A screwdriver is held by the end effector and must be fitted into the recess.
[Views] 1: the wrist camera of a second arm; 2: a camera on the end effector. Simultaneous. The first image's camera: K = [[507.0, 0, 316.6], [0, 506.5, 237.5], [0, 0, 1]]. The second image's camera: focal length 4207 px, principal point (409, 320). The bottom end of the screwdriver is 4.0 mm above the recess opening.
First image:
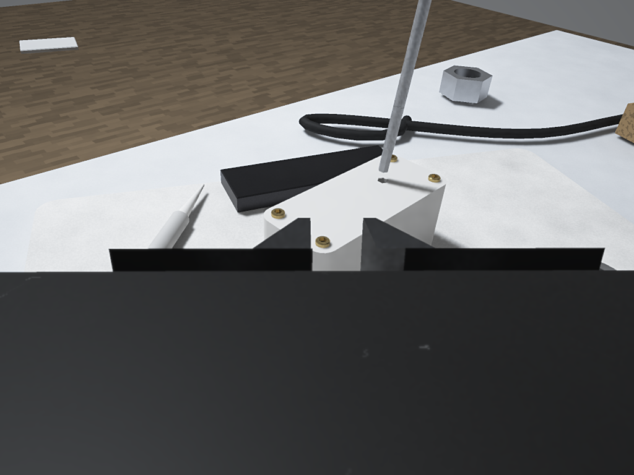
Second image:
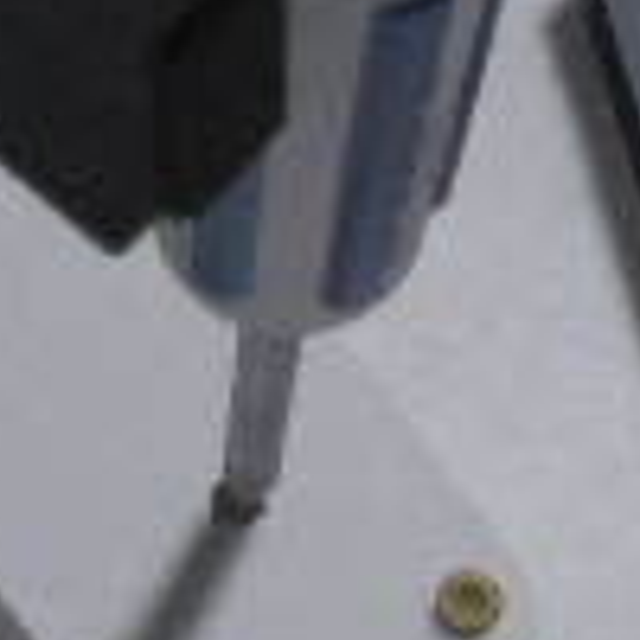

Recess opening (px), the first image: (383, 180)
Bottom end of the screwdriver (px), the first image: (382, 170)
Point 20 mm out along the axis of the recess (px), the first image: (389, 136)
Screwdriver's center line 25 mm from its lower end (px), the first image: (397, 113)
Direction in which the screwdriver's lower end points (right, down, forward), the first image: [-0.15, 0.83, 0.54]
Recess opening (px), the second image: (237, 500)
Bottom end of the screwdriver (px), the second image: (249, 479)
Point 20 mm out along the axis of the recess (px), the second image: (233, 414)
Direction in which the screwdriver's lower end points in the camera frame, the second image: [-0.07, 0.26, 0.96]
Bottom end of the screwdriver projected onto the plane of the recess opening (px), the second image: (250, 496)
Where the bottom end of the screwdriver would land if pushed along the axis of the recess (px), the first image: (381, 179)

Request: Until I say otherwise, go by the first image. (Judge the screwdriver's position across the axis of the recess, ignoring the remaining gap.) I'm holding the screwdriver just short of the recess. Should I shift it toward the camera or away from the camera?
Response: I should shift it toward the camera.

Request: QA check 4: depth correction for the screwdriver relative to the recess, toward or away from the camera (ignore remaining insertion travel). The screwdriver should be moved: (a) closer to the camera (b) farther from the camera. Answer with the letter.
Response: a

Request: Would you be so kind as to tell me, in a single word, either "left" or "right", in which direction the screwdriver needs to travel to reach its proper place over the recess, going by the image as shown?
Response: right

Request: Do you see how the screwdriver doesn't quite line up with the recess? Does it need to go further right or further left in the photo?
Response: It needs to go further right.

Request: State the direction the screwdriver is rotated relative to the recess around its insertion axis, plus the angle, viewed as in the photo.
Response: counterclockwise, 12°

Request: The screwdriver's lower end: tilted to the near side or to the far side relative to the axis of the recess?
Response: Near side

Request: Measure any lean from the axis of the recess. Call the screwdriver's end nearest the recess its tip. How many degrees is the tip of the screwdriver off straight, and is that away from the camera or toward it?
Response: 4°, toward the camera

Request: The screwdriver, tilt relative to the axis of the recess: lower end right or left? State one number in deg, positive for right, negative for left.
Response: -5

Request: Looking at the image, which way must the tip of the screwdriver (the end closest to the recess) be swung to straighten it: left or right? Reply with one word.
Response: right

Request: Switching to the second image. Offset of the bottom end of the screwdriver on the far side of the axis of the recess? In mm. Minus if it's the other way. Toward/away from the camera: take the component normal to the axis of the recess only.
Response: 0.3

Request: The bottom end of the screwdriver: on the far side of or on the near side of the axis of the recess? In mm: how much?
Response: 0.3 mm to the far side
